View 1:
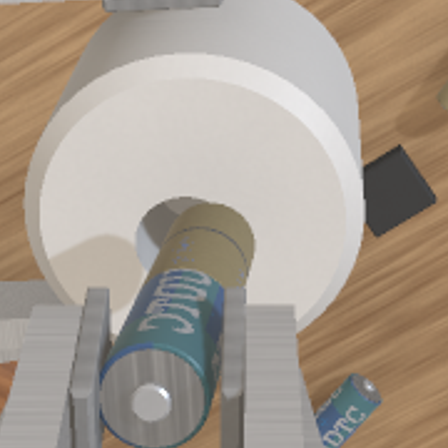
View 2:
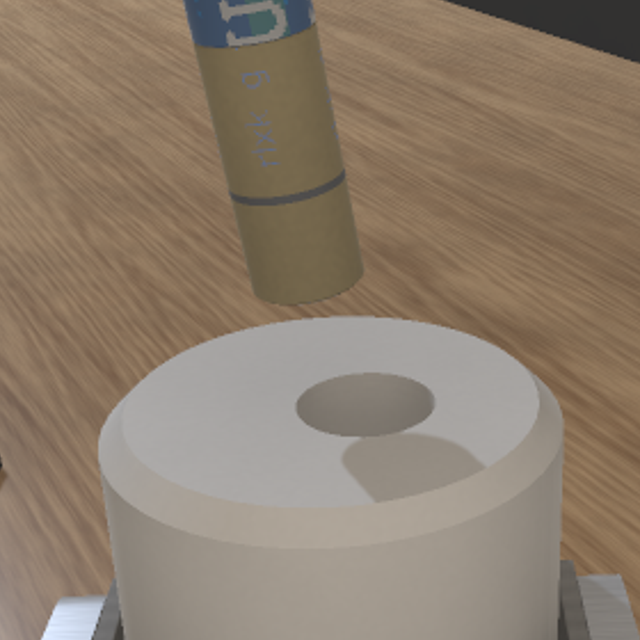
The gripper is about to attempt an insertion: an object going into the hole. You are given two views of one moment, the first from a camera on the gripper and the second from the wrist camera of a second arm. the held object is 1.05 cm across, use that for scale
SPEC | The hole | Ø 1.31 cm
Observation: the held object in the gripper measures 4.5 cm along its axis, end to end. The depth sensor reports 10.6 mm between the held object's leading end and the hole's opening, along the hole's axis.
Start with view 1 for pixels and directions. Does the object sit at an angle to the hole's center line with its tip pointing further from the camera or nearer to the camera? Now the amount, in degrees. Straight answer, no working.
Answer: 7° further
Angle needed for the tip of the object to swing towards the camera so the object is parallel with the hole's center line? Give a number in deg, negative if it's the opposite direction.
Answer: 7
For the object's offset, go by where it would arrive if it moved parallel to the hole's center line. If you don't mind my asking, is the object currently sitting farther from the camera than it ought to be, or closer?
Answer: closer
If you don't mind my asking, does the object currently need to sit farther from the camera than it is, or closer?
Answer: farther
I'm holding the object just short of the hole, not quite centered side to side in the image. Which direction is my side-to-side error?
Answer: Rightward.
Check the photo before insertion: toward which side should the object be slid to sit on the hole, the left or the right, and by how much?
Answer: The left, 3.0 mm
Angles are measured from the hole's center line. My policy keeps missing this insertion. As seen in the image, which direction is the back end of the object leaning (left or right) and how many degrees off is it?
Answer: Left, 4 degrees
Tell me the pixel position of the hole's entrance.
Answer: (186, 243)
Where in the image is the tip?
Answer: (211, 243)
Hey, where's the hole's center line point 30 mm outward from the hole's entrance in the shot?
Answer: (161, 366)
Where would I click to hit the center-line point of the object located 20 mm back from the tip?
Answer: (188, 303)
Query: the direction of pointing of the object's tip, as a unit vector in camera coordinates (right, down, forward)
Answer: [0.01, -0.22, 0.98]
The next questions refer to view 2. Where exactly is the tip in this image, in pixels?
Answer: (309, 282)
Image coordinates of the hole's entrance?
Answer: (366, 403)
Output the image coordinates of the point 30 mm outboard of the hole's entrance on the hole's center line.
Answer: (352, 87)
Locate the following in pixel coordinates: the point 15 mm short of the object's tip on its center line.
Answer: (275, 128)
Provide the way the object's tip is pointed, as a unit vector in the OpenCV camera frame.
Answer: [0.12, 0.87, 0.48]
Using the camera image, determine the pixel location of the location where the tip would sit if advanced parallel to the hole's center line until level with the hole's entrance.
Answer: (315, 384)
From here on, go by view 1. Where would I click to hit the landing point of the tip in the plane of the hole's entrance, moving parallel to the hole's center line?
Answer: (217, 206)
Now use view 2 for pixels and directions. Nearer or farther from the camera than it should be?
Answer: farther
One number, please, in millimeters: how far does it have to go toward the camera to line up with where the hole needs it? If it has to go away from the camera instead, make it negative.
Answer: +4.7 mm
